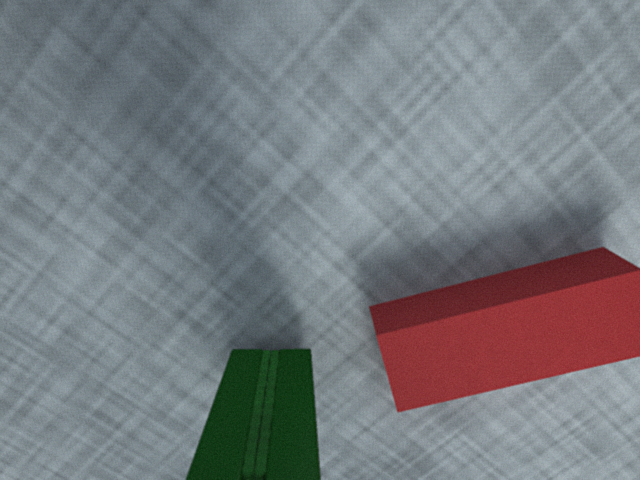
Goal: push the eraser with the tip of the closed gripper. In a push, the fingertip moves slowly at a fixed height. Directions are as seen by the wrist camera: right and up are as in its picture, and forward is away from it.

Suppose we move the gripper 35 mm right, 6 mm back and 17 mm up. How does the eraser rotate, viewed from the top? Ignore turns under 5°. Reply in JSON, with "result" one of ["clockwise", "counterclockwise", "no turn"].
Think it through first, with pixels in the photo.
The push goes from (272, 381) to (410, 322).
In the photo, it goes mostly right.
The center of mass is at (499, 330). Projected to the push's height, it's at (497, 326).
The push's line passes above the center of mass.
Pushing right, above the center of mass, turns it clockwise.
Answer: {"result": "clockwise"}

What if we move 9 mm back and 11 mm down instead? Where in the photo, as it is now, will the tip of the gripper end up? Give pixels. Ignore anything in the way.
(268, 440)

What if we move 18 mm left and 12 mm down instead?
(204, 428)
